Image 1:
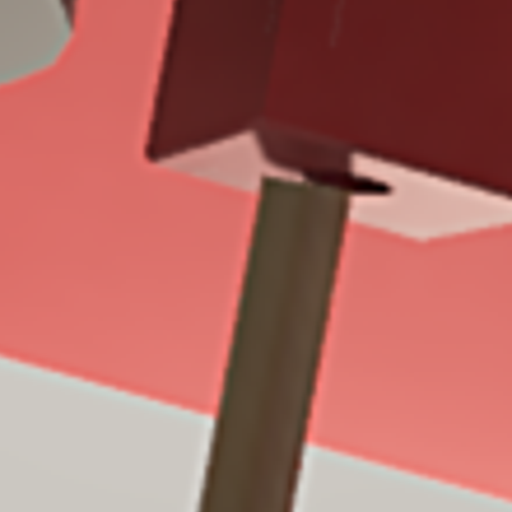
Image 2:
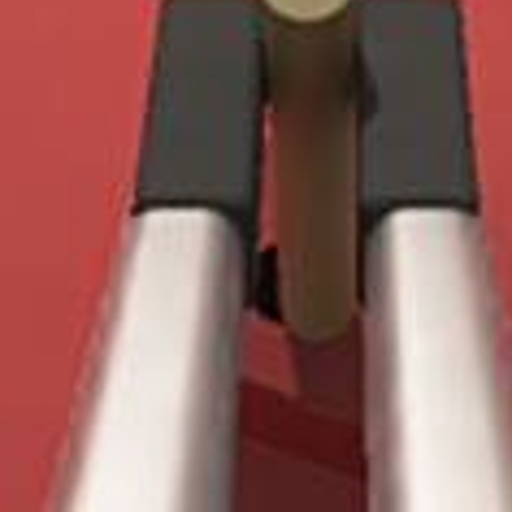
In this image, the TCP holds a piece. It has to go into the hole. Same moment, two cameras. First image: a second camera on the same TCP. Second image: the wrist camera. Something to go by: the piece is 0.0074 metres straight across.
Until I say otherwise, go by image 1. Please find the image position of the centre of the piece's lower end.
(307, 184)

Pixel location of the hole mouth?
(347, 182)

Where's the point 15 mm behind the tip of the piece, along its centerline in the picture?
(271, 371)

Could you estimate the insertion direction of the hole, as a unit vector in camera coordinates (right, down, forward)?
[0.18, -0.94, 0.29]

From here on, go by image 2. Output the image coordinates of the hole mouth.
(284, 282)

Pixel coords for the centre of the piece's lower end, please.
(318, 301)

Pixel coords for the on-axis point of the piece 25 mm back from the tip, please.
(314, 188)

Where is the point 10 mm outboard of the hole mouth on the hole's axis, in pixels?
(282, 260)

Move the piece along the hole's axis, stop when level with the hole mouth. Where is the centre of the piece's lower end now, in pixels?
(318, 304)

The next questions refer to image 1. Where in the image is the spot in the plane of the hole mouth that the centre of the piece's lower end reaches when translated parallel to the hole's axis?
(309, 169)

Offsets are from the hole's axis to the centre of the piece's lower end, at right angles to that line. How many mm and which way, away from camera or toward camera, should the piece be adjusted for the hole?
2.4 mm away from the camera.

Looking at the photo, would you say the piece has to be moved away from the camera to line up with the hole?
Yes

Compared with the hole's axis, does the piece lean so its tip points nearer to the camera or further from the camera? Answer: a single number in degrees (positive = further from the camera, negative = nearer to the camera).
-11

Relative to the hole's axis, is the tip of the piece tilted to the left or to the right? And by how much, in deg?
1 deg right

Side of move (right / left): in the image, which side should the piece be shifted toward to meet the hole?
Right

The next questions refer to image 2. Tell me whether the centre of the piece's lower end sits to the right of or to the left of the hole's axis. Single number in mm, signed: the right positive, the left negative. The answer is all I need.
3.4

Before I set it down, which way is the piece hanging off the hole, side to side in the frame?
Right
